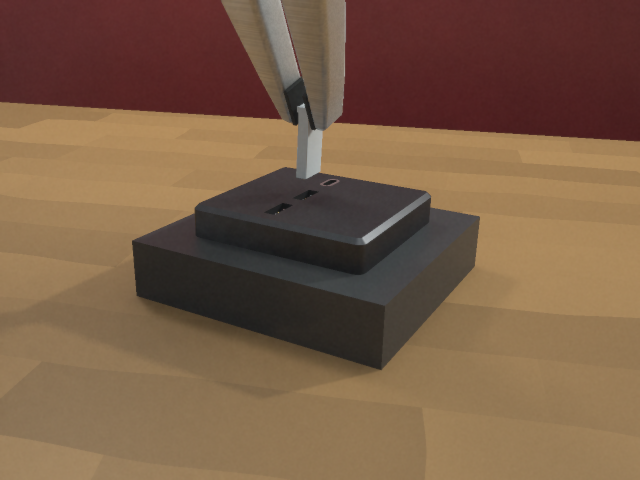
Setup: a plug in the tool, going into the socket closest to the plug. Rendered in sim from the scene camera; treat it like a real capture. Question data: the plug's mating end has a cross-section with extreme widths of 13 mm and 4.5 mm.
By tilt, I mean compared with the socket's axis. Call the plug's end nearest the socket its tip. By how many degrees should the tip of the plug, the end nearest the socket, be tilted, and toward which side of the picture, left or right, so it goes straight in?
2° to the right
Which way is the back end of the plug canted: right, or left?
It's canted right.
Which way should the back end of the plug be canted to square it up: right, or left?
It should be canted left.
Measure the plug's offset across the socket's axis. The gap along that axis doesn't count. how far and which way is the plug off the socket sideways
0.9 mm right
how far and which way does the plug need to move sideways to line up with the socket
0.9 mm left
